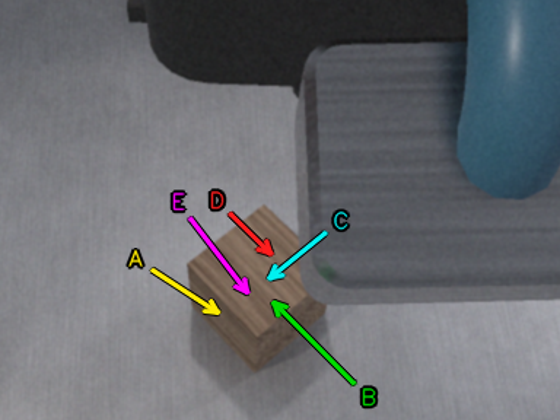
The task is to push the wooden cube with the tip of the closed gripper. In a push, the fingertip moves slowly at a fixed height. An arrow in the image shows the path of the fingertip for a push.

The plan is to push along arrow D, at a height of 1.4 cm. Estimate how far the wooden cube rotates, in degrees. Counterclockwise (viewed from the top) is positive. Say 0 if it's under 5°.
-25
